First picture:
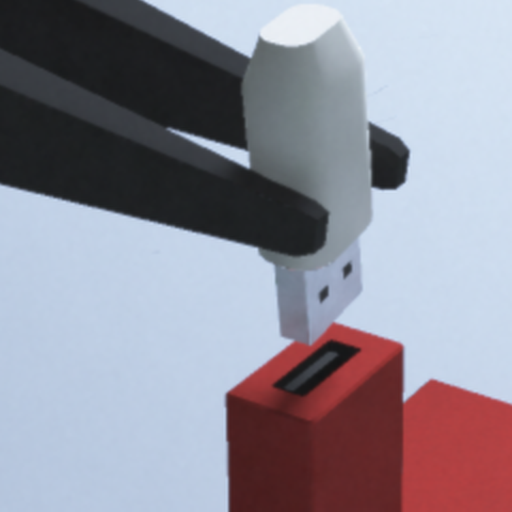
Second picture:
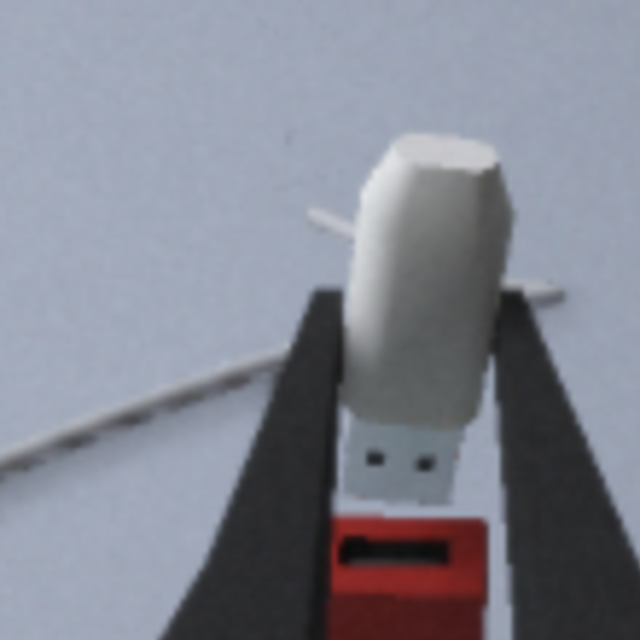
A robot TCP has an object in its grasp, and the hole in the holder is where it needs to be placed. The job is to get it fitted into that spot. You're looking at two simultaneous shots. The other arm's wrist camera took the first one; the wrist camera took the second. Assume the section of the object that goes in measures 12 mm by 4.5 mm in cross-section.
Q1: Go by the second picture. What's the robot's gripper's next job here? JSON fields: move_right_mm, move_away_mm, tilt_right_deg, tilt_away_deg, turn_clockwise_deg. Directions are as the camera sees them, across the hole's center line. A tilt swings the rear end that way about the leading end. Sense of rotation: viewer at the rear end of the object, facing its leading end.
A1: {"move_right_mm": -0.1, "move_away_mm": -0.8, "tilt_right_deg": -8, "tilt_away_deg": -1, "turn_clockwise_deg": 3}
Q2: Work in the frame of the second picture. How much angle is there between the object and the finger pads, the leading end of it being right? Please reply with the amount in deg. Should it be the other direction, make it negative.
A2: -7
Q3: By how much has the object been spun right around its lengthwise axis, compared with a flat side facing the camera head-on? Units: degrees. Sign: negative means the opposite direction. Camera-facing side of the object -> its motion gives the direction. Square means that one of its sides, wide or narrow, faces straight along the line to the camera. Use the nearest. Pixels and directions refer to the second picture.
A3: 5
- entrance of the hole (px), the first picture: (317, 367)
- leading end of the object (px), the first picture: (322, 314)
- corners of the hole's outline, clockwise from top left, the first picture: (269, 386), (330, 338), (363, 349), (304, 397)
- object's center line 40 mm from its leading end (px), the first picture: (301, 34)
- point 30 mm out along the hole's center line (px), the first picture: (315, 153)
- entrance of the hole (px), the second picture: (394, 552)
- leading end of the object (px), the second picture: (394, 491)
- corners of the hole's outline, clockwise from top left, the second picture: (339, 535), (452, 539), (451, 568), (336, 565)
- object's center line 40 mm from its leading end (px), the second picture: (444, 163)
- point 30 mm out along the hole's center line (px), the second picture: (391, 325)
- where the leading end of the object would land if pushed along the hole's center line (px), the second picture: (395, 547)
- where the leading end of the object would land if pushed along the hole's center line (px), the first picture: (322, 368)
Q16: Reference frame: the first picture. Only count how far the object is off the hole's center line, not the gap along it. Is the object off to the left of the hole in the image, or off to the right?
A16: It's off to the right.
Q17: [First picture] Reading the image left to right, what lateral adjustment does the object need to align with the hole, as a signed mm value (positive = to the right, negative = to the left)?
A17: -1 mm
